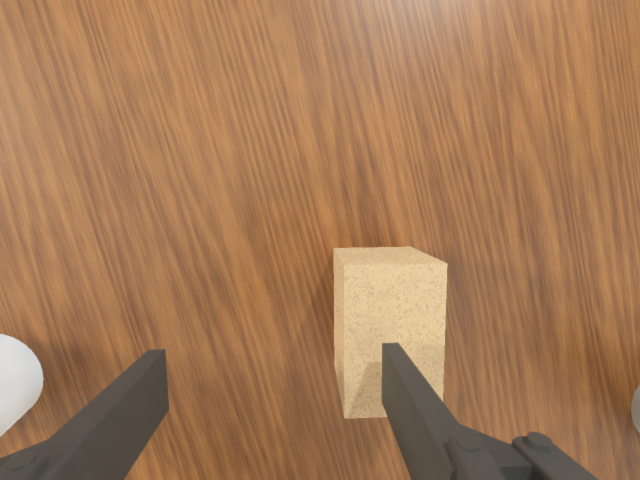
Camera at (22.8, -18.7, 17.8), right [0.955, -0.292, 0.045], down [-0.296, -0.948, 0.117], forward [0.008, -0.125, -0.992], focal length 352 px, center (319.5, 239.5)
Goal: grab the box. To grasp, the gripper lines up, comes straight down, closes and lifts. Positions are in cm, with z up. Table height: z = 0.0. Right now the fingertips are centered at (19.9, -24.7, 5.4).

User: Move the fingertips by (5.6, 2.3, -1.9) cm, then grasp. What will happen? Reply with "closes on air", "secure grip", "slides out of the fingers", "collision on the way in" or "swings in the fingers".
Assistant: secure grip

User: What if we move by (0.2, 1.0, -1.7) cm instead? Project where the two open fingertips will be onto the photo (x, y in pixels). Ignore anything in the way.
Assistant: (180, 336) and (372, 330)

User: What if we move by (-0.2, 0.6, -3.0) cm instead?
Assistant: (184, 334) and (359, 329)
